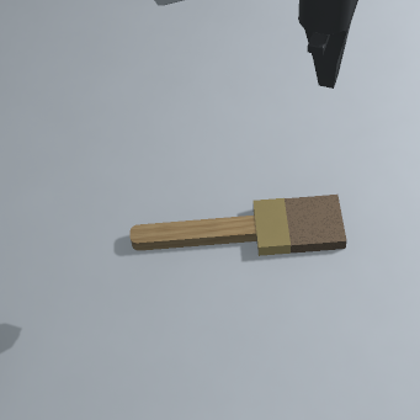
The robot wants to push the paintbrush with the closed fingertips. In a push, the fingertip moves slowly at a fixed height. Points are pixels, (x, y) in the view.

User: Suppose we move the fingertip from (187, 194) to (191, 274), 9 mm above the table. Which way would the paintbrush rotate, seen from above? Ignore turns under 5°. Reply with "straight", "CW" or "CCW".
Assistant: CCW
